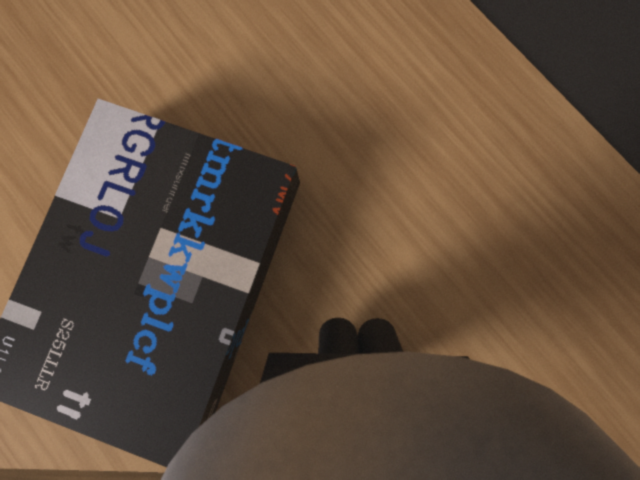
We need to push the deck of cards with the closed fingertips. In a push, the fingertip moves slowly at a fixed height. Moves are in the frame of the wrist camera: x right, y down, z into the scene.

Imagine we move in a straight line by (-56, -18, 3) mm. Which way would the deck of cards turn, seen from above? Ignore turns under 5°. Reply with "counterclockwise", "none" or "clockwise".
none
